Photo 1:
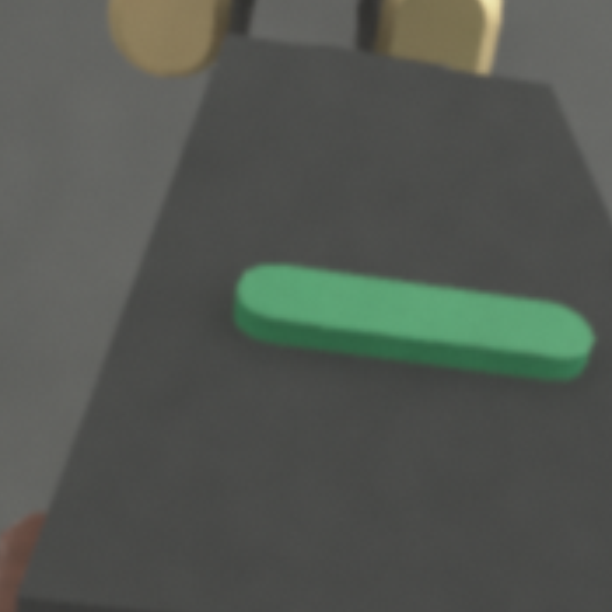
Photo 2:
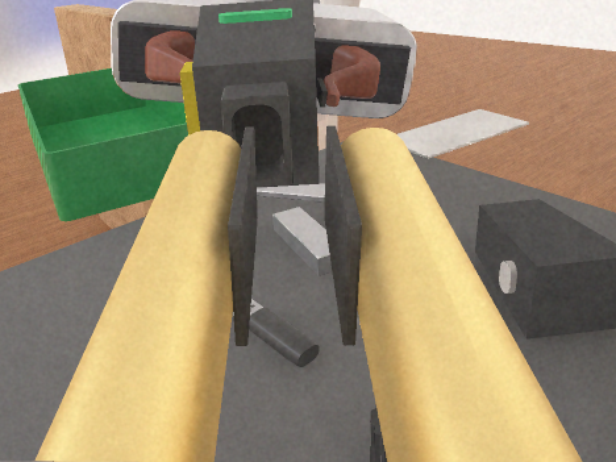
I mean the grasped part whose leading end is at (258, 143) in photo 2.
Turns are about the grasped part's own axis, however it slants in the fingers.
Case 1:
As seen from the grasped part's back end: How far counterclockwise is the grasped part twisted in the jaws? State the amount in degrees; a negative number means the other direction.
-9
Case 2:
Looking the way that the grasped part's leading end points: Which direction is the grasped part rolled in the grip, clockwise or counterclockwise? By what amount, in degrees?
Clockwise, 9°
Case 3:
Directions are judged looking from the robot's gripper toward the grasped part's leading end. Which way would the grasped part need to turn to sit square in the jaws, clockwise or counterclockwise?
Counterclockwise
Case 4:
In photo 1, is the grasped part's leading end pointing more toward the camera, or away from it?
Away
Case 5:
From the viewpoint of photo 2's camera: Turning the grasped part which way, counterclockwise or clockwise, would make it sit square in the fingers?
Clockwise
